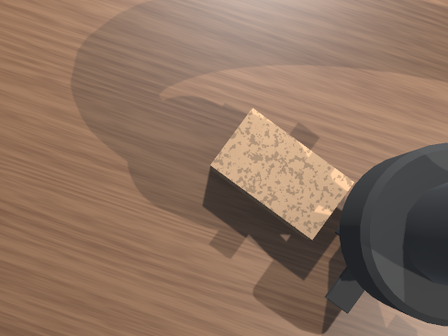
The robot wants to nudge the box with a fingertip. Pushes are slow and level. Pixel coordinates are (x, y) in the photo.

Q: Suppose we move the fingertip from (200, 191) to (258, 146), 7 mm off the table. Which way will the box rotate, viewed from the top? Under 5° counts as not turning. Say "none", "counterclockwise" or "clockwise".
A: clockwise
